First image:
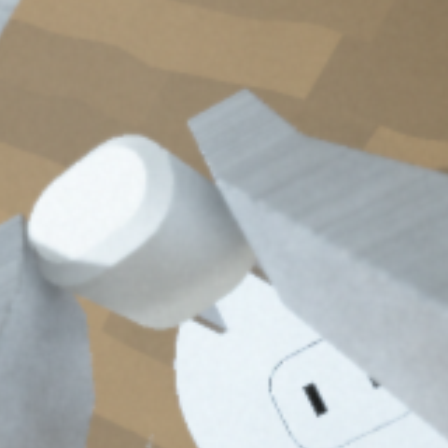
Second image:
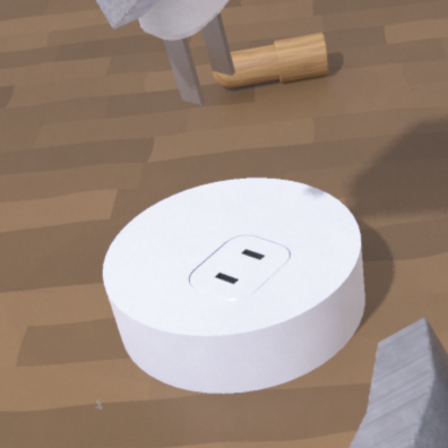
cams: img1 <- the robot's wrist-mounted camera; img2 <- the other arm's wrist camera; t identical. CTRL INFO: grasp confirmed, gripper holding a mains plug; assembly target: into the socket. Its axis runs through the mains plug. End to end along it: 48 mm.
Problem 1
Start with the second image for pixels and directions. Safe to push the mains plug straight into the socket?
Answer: Not yet. Swing the mains plug's top 5° right and 6° away from the camera, pivoting on its lower end. Move the mains plug 0.7 mm left and 0.7 mm away from the camera. Then slide it straight in.
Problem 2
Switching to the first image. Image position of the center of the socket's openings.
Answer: x=343, y=385
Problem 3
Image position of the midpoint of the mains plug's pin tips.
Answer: x=250, y=298
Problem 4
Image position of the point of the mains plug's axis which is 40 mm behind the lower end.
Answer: x=119, y=223
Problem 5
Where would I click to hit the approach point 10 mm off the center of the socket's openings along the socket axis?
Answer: x=328, y=371
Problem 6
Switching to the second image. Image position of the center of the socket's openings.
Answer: x=240, y=266
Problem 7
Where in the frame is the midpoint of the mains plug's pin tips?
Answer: x=209, y=87
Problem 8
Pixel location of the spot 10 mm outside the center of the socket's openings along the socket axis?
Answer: x=234, y=237
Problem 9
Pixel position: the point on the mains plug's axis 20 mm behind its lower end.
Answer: x=188, y=11
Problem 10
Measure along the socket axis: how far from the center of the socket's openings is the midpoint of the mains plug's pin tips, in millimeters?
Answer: 55.4 mm
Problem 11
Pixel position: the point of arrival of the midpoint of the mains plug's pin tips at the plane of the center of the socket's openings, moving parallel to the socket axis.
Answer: x=242, y=267
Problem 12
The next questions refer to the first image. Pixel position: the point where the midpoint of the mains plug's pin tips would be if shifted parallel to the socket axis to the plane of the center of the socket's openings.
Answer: x=345, y=389
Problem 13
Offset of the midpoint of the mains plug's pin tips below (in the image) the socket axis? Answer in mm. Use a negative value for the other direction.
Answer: 1.0
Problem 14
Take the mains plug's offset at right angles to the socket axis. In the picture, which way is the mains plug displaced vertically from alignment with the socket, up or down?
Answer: Down
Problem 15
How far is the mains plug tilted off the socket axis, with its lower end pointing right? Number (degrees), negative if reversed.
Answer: 7
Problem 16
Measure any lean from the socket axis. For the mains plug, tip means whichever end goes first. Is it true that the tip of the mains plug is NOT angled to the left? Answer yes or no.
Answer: yes
